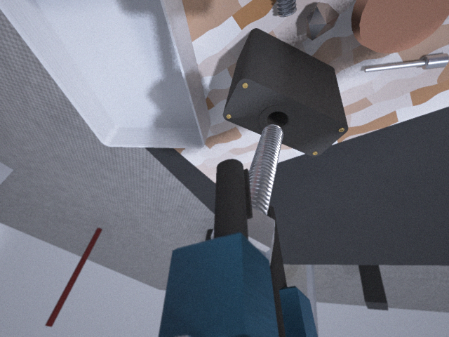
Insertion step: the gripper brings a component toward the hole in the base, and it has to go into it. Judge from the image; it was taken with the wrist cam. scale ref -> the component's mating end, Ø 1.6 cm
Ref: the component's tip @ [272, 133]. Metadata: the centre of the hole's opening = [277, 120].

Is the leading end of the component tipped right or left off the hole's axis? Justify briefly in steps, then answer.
Leading end at [272, 133]
50 mm back along its center line: [261, 174]
If it were straight, that would be at [269, 187]
The difference has a component of 8.2 px left
At about 1.66 px/mm, that's 8.2 / 1.66 = 4.9 mm
Its back end leans asin(4.9 / 50) = 6° that way, so its leading end points right
=> Right
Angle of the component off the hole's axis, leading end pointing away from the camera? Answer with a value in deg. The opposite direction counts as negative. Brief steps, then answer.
Leading end at [272, 133]
50 mm back along its center line: [261, 174]
If it were straight, that would be at [269, 187]
The difference has a component of 11.1 px toward the camera
At about 0.97 px/mm, that's 11.1 / 0.97 = 11.4 mm
Its back end leans asin(11.4 / 50) = 13° that way, so its leading end points away from the camera
=> 13
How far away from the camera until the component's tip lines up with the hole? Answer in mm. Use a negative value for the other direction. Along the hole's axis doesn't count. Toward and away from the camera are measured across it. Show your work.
Leading end at [272, 133], hole at [277, 120]
Gap along the axis ≈ 19.4 mm
Pushed straight in, it lands at [273, 116]
Its miss has a component of 3.9 px toward the camera
Scale that way ≈ 0.98 px/mm
Offset = 3.9 / 0.98 = 4.0 mm
=> 4.0
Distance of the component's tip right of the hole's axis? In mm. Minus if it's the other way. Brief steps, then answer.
Leading end at [272, 133], hole at [277, 120]
Gap along the axis ≈ 19.4 mm
Pushed straight in, it lands at [273, 116]
Its miss has a component of 3.8 px left
Scale that way ≈ 1.26 px/mm
Offset = 3.8 / 1.26 = 3.0 mm
=> -3.0
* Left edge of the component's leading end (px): [263, 132]
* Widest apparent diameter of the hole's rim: 21 px
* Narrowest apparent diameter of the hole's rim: 16 px
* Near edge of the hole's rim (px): [277, 112]
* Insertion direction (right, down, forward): [0.17, -0.77, 0.61]
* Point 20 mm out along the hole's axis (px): [276, 137]
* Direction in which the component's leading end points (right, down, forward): [0.29, -0.60, 0.75]
